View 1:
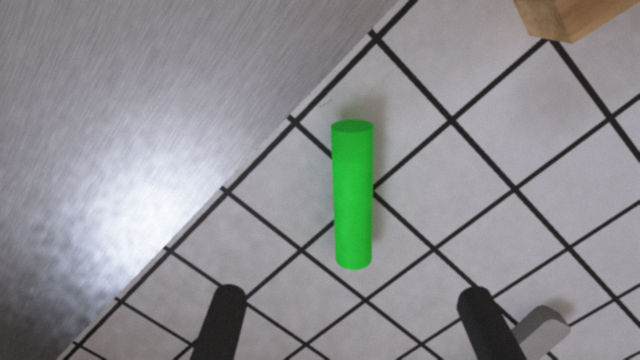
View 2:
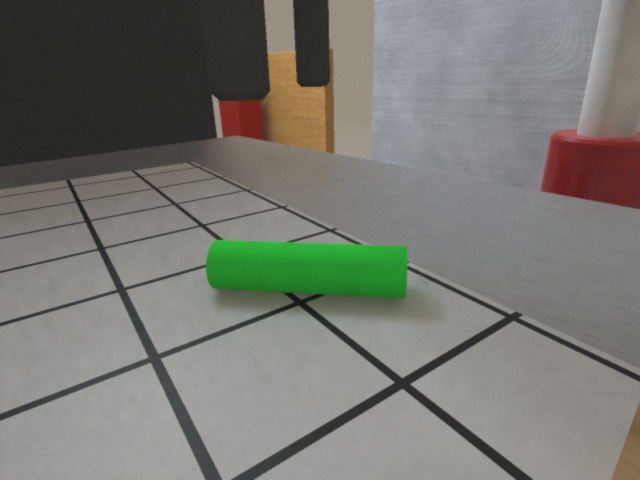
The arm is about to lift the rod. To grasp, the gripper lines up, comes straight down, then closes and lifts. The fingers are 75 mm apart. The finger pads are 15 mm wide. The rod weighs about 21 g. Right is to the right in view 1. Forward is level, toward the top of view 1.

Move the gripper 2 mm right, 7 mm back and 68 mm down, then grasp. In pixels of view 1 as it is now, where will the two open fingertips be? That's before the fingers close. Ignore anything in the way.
(276, 216) and (418, 217)

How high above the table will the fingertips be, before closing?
8 mm

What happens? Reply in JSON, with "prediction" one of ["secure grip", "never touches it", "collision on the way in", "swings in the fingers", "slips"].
{"prediction": "secure grip"}

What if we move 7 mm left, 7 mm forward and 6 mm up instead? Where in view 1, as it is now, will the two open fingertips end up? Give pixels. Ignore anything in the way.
(221, 291) and (442, 293)

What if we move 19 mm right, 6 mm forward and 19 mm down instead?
(303, 251) and (492, 252)

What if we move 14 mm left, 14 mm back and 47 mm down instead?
(239, 250) and (393, 251)

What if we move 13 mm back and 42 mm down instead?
(266, 254) and (424, 255)

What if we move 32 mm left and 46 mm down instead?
(197, 227) and (357, 228)

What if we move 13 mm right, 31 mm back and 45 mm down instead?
(294, 281) and (443, 282)

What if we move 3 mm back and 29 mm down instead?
(260, 254) and (433, 256)
